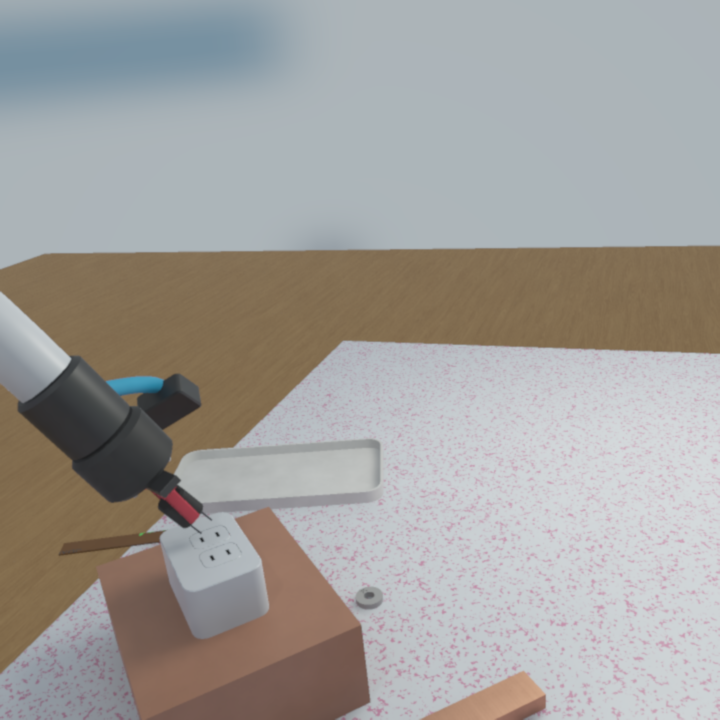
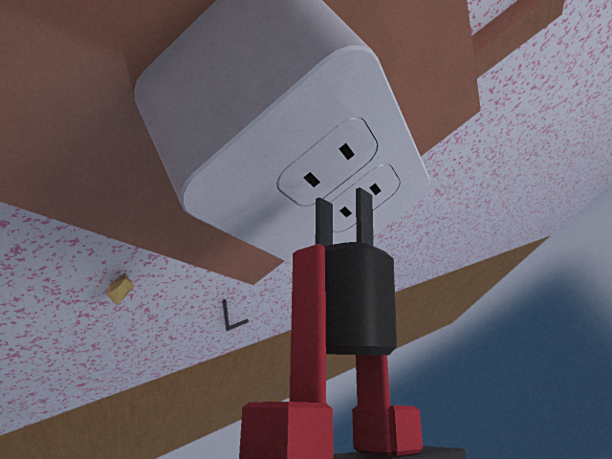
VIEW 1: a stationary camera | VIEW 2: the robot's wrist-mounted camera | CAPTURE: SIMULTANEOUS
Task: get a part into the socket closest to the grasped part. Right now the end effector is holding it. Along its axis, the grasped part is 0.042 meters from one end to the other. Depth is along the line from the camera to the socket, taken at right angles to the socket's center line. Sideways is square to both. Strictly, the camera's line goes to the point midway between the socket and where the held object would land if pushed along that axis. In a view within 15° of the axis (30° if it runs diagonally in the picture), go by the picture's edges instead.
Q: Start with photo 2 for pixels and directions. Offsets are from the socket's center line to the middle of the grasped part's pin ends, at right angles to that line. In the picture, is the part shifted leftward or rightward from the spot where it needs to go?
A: It's shifted leftward.
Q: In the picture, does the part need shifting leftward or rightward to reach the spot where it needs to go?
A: It needs shifting rightward.
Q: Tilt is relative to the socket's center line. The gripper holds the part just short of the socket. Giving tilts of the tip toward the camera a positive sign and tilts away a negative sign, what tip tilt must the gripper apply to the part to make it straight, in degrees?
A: -5°
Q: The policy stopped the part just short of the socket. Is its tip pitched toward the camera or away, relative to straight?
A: Its tip is pitched toward the camera.
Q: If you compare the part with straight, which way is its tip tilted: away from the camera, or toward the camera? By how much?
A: Toward the camera, 5 degrees
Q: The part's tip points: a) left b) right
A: b
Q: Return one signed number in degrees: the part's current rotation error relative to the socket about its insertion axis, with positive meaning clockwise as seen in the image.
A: -12
